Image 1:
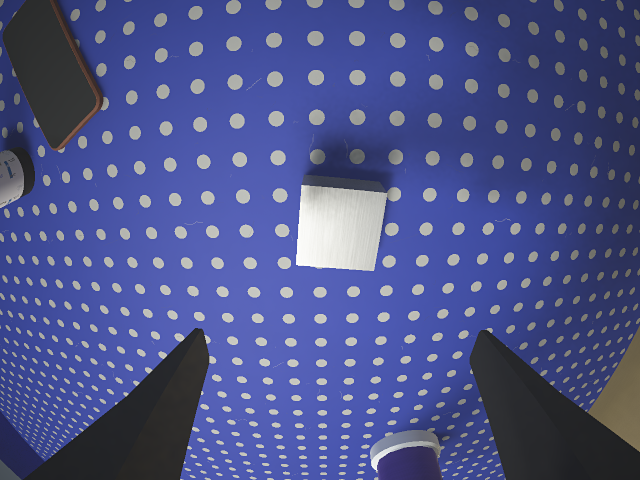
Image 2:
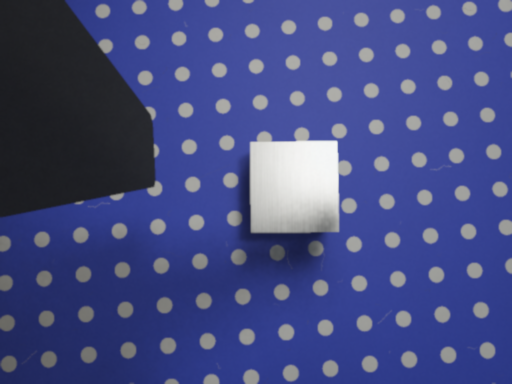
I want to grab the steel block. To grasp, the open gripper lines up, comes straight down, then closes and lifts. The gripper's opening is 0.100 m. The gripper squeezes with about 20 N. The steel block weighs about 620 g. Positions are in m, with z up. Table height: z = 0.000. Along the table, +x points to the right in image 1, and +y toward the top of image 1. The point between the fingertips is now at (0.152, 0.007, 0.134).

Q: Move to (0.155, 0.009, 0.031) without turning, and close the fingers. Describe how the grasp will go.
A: The fingers miss it, and close on air.
